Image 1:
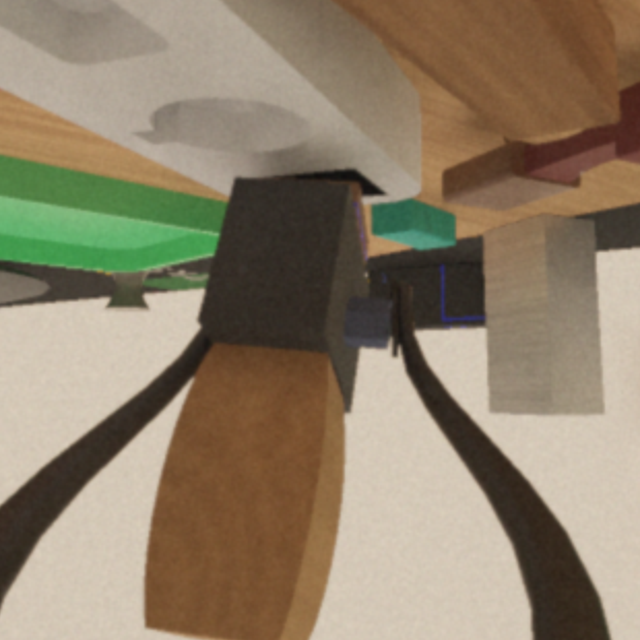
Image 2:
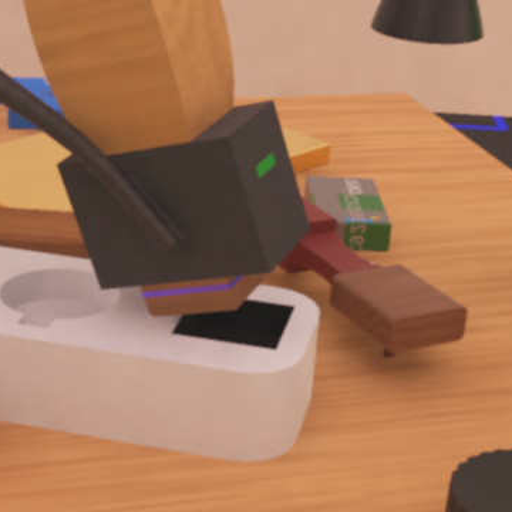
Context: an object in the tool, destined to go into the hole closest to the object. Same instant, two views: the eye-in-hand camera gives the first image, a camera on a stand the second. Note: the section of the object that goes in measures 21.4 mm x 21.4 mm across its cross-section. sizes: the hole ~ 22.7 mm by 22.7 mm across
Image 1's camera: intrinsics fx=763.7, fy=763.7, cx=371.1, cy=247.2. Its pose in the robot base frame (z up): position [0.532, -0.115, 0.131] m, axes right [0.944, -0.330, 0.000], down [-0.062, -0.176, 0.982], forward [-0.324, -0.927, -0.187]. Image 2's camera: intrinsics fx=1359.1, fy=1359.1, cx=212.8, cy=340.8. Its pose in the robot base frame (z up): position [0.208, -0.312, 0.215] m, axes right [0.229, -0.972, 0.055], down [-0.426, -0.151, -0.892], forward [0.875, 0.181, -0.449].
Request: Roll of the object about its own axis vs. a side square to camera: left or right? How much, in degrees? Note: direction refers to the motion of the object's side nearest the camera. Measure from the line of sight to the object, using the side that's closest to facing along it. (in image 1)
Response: left, 14°

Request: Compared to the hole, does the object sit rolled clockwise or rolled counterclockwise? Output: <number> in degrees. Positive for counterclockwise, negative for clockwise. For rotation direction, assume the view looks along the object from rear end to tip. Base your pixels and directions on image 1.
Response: -13

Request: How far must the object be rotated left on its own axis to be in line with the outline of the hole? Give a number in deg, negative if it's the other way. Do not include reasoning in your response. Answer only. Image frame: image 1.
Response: 13

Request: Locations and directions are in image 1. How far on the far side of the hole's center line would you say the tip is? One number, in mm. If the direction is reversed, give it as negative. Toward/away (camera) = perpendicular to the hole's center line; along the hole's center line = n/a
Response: -4.4

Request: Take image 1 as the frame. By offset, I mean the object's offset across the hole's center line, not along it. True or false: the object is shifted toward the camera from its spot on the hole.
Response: True

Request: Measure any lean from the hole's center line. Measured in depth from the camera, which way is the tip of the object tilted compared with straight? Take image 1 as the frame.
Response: Away from the camera

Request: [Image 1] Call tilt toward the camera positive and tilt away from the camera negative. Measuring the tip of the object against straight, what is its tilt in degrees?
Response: -19°
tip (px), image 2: [215, 292]
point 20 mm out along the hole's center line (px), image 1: [322, 278]
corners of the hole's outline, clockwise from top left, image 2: [196, 291], [295, 306], [276, 350], [170, 333]

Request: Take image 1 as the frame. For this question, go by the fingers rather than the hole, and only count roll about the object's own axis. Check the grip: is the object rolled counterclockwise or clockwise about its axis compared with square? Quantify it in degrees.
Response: counterclockwise, 5°

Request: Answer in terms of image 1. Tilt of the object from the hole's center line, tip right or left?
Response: right
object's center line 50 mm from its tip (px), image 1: [268, 443]
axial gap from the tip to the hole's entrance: 5.8 mm
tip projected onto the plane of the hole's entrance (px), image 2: [213, 316]

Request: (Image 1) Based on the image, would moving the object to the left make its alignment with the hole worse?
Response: Yes

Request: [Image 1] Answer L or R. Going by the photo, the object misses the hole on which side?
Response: L
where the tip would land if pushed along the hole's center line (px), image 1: [315, 181]
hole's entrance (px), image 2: [234, 319]
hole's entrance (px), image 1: [323, 187]
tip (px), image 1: [315, 208]
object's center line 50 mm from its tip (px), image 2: [143, 70]
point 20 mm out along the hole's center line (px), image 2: [240, 234]
